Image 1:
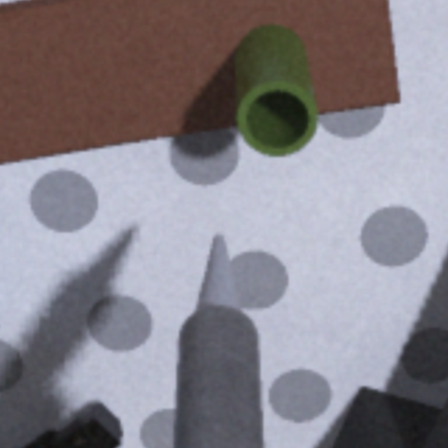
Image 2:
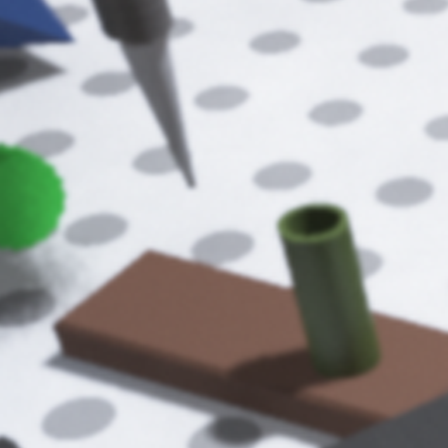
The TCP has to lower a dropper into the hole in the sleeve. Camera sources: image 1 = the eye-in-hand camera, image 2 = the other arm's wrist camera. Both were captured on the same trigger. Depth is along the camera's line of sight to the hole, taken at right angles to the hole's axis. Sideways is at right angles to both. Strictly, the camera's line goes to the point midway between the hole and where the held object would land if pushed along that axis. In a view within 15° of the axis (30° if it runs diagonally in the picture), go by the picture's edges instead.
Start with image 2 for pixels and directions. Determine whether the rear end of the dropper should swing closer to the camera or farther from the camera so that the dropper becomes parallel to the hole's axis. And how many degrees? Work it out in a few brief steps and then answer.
Tip at (192, 186)
20 mm back along its center line: (152, 68)
If it were straight, that would be at (156, 66)
The difference has a component of 1.3 px closer to the camera
At about 3.31 px/mm, that's 1.3 / 3.31 = 0.4 mm
Its rear end leans asin(0.4 / 20) = 1° that way, so its tip points farther from the camera
So: 1° farther
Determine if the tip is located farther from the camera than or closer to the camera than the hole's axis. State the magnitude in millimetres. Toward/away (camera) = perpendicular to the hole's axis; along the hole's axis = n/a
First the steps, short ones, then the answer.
Image 2: tip at (192, 186), hole at (312, 221)
Image 1: tip at (218, 237), hole at (277, 119)
Let g be the gap along the axis, d the offset away from image 2's camera, and s the offset to the right in image 2
s ≈ -15.8 mm
In image 2 it looks 8.0 mm out along the axis: 0.85 g + 0.53 d + 0.02 s = 8.0
In image 1 it looks 15.4 mm out along the axis: 0.36 g - 0.64 d - 0.68 s = 15.4
Solving: g = 10.6 mm, d = -1.3 mm
So: 1.3 mm closer
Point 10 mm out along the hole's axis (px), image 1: (280, 145)
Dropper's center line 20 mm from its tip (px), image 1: (218, 311)
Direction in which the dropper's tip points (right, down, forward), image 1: [0.00, -0.55, 0.84]
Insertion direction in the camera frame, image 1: [0.00, -0.52, 0.85]
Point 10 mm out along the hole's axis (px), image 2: (299, 167)
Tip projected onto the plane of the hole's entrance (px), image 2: (210, 245)
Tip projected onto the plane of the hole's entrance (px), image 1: (219, 205)
